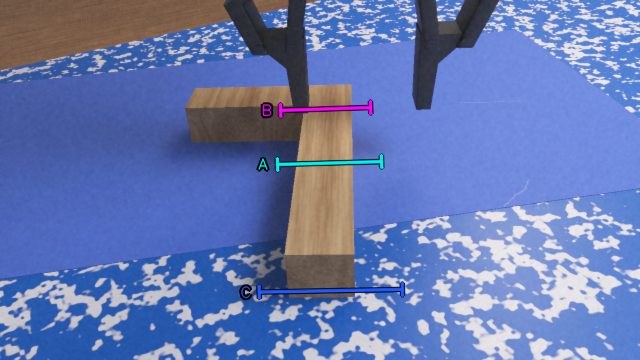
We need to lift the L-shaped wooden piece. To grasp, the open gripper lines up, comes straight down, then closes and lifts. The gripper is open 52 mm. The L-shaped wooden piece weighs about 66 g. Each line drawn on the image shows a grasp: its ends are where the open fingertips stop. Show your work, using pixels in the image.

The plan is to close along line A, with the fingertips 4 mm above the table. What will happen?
Open fingertips: (277, 164) and (381, 161)
Way in: clear.
The fingers overlap it by 17 mm from their tips.
Width at the pads: 24 mm
Once gripped, the pads press on it head-on.
Weight: about 66 g
Center of mass: (299, 150), 14 mm horizontally from the middle of where it's gripped
The pads can hold that.
Answer: It's held firmly, and lifts cleanly.
